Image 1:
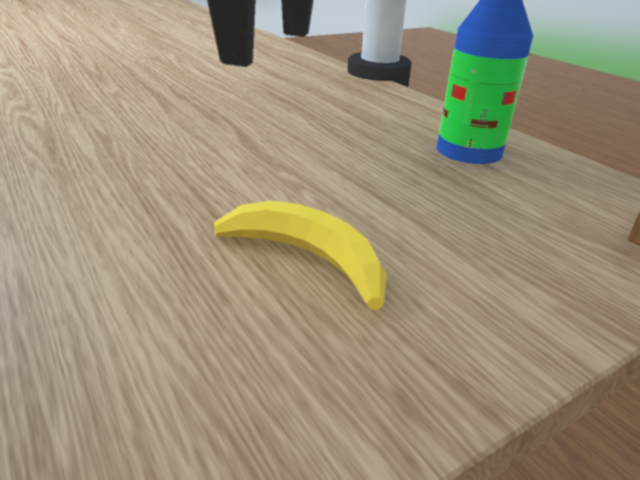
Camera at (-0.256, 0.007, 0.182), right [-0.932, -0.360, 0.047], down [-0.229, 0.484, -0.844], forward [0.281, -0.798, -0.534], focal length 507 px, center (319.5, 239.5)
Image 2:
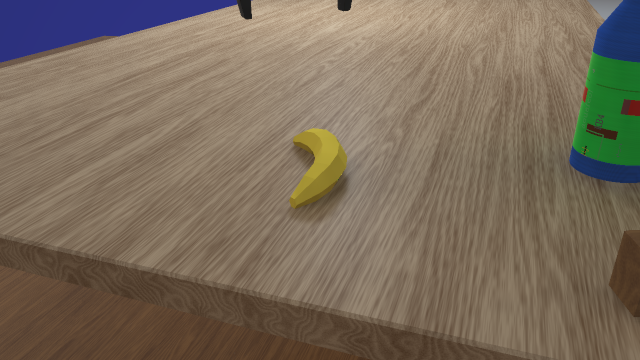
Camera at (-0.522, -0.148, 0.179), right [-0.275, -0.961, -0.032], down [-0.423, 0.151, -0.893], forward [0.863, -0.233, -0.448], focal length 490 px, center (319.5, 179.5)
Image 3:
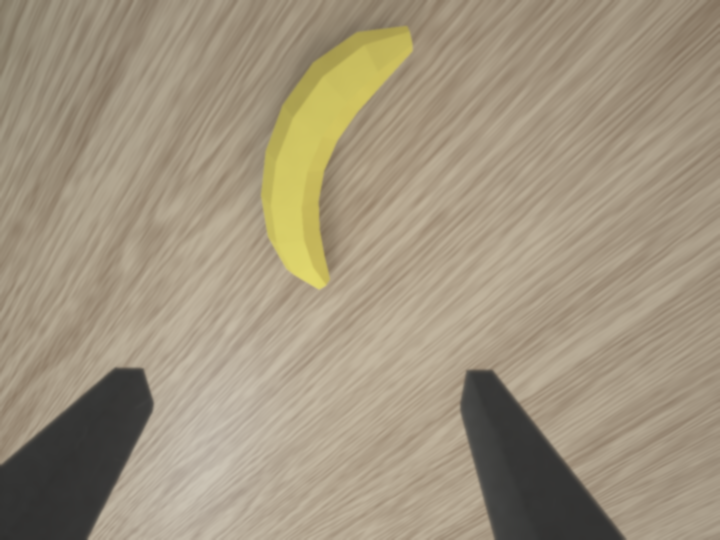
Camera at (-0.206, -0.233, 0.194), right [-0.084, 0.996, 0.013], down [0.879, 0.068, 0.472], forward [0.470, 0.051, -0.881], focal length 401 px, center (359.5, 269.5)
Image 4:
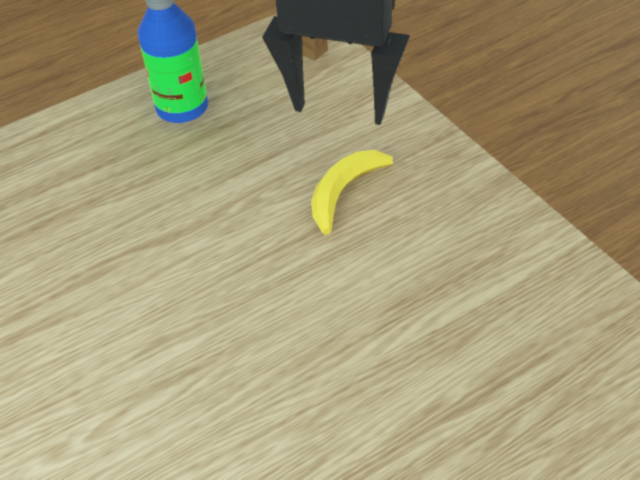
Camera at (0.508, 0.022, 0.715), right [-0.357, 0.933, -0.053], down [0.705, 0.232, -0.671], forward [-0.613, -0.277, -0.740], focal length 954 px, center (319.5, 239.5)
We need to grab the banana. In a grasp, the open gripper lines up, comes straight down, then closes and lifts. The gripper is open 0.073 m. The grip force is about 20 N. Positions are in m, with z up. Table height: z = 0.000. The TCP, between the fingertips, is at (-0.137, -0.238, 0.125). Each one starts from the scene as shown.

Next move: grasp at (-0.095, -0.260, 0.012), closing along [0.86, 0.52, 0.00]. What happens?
The fingers miss it, and close on air.

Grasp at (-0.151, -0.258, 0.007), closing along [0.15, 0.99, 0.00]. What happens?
It's held firmly, and lifts cleanly.

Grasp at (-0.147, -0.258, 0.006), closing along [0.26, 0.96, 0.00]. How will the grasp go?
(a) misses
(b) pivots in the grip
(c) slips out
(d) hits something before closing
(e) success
e

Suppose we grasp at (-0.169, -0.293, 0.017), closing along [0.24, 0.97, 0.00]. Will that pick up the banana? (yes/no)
no

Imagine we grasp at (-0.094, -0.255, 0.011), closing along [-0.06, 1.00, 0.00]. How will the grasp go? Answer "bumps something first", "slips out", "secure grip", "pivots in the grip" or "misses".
slips out

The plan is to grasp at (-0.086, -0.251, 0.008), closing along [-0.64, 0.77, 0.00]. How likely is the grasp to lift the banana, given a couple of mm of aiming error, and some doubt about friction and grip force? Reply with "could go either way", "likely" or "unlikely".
unlikely

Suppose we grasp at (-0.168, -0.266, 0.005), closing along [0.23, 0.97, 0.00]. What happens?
It's held firmly, and lifts cleanly.

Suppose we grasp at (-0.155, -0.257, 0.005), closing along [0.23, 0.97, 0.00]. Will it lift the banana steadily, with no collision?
Yes.

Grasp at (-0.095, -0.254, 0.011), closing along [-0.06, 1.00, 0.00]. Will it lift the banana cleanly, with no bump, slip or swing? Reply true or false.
false

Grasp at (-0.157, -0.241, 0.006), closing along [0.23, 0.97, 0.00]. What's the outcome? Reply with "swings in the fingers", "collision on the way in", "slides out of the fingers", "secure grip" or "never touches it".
secure grip
